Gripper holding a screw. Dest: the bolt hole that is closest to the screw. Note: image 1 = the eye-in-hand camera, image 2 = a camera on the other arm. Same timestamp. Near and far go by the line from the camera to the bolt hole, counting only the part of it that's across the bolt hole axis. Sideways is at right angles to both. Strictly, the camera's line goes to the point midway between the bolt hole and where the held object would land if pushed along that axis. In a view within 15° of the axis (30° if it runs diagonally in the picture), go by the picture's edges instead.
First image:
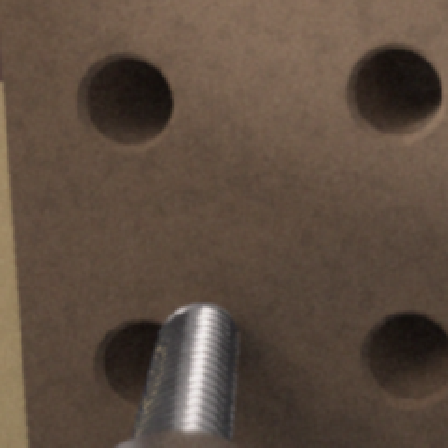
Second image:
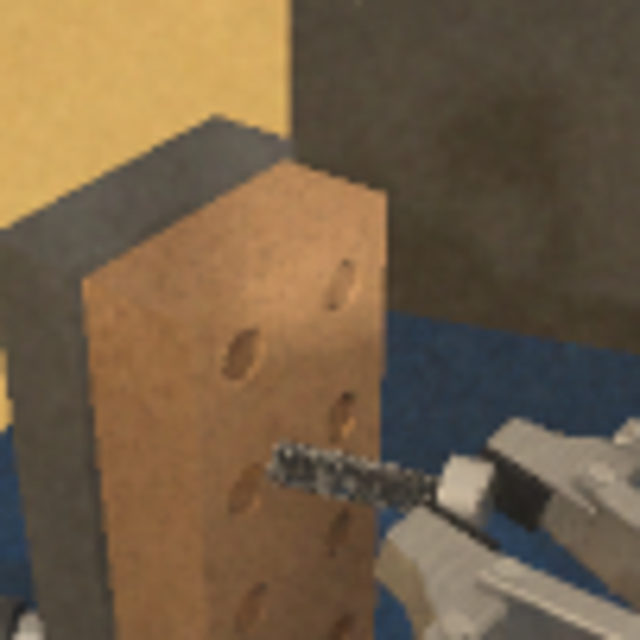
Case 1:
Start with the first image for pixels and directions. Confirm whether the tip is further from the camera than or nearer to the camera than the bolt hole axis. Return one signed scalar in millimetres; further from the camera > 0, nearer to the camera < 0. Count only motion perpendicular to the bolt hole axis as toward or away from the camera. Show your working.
The first image: tip at (198, 340), bolt hole at (143, 367)
The second image: tip at (276, 460), bolt hole at (247, 492)
Let g be the gap along the axis, d the offset away from the first image's camera, and s the offset to the right in the first image
s ≈ 2.4 mm
In the first image it looks -4.8 mm out along the axis: 0.57 g + 0.82 d - 0.01 s = -4.8
In the second image it looks 2.0 mm out along the axis: 0.87 g + 0.03 d + 0.5 s = 2.0
Solving: g = 1.1 mm, d = -6.6 mm
So: -6.6
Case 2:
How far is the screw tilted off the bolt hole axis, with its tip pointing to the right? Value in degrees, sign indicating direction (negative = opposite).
-13
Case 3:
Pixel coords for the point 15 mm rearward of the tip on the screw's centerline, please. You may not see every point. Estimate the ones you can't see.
(184, 423)
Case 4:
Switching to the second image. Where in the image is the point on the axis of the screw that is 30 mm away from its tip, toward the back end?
(448, 500)
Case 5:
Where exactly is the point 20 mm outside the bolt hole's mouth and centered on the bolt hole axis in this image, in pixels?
(345, 538)
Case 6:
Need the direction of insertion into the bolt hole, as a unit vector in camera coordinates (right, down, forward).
[-0.83, -0.30, 0.47]
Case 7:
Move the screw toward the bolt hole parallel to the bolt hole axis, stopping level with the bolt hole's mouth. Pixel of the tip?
(270, 458)
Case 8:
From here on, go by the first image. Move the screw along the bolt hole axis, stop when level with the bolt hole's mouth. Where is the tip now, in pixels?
(203, 334)
